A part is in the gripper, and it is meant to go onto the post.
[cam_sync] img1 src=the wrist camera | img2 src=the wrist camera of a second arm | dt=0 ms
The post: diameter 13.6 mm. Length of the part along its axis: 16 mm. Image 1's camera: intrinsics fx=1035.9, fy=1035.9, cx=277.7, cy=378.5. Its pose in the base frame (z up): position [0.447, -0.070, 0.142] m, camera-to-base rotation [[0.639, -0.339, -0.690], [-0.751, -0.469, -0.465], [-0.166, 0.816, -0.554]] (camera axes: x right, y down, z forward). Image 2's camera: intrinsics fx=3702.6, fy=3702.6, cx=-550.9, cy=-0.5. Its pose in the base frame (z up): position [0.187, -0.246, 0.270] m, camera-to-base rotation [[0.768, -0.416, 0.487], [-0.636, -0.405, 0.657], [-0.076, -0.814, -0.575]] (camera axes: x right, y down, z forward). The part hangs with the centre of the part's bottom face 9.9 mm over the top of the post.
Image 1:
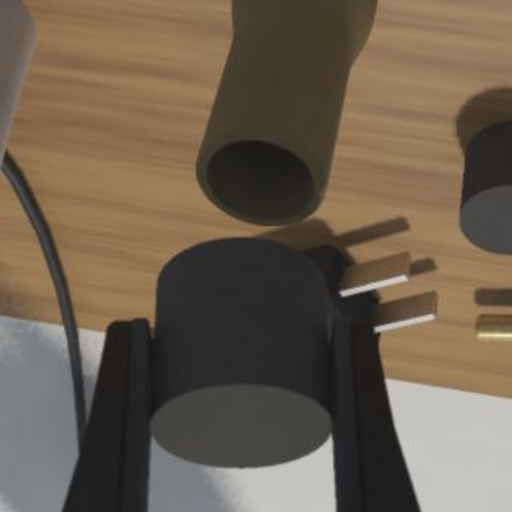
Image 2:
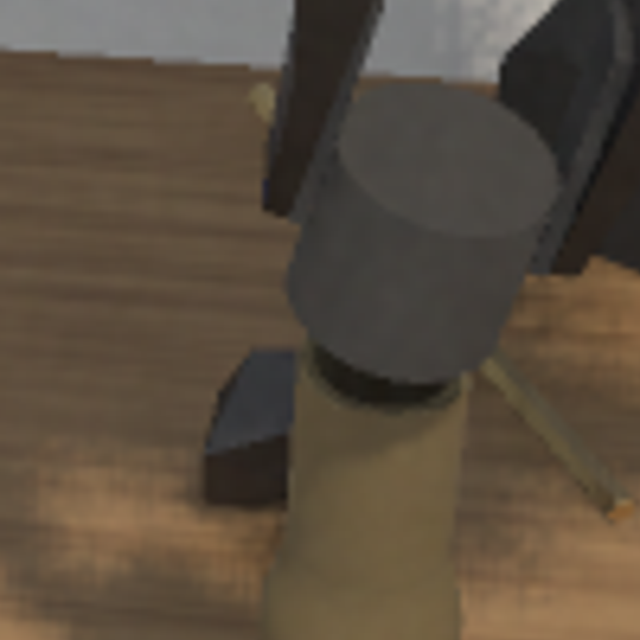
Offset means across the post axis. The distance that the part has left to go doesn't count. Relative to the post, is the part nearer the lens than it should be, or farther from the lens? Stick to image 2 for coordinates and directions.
Nearer

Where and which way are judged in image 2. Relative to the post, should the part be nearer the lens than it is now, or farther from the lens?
Farther

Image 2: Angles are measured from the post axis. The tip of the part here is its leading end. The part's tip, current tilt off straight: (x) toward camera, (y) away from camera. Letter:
y

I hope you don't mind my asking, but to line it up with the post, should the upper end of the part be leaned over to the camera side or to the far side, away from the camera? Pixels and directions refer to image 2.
Far side

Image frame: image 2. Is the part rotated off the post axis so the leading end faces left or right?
left

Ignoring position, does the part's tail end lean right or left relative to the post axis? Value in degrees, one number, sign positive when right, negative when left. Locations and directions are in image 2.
11
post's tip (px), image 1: [260, 181]
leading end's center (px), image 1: [241, 287]
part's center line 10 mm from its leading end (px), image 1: [241, 373]
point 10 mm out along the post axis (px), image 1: [242, 255]
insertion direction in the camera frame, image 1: [0.17, -0.82, 0.55]
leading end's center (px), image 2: [391, 305]
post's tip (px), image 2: [384, 360]
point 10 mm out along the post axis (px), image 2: [392, 265]
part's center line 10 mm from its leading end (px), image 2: [425, 215]
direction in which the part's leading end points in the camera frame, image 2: [-0.10, 0.75, 0.66]
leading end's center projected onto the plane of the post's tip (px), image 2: [382, 401]
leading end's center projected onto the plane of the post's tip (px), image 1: [258, 215]

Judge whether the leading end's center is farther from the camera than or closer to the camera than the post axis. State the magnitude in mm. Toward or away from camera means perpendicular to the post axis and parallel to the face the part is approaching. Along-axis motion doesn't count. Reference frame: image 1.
5 mm farther
